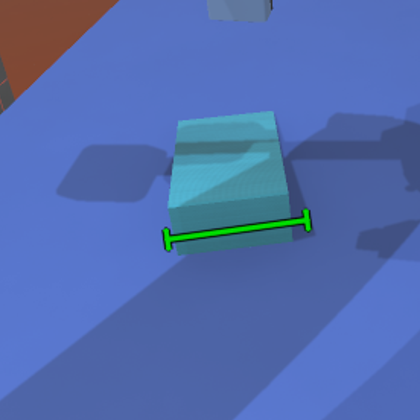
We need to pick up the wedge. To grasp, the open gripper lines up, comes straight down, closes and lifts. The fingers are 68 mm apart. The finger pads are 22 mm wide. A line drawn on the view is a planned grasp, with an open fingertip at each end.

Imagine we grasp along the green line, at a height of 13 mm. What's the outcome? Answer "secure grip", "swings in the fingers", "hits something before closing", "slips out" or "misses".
secure grip
